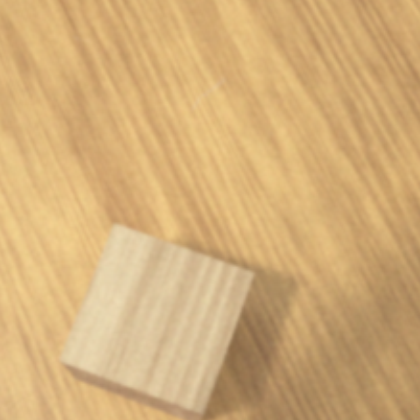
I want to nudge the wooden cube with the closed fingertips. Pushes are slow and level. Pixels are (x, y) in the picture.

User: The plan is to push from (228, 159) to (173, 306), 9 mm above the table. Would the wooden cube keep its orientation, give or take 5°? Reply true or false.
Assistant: true
